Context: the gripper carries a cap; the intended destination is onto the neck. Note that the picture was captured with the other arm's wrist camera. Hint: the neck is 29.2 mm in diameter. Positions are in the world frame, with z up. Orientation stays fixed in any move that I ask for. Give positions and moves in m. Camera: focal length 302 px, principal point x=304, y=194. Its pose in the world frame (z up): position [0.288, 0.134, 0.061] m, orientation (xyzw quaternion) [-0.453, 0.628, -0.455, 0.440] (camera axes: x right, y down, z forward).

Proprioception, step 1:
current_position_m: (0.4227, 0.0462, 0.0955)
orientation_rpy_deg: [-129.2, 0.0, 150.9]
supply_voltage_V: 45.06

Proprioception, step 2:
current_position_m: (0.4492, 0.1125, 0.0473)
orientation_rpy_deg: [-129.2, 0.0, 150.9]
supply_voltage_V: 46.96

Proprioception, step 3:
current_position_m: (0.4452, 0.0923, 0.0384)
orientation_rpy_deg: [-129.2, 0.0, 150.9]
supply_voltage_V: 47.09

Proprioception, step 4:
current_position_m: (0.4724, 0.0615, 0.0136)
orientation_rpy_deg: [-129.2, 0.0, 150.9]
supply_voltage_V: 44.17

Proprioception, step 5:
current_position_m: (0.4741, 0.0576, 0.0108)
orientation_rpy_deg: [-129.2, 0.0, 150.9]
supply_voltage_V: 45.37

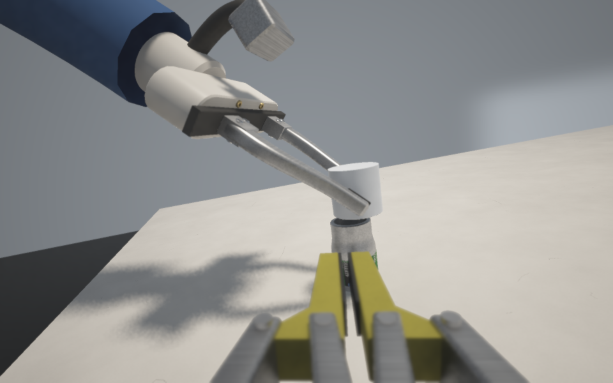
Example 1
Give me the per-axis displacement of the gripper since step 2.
(0.0249, -0.0549, -0.0365)
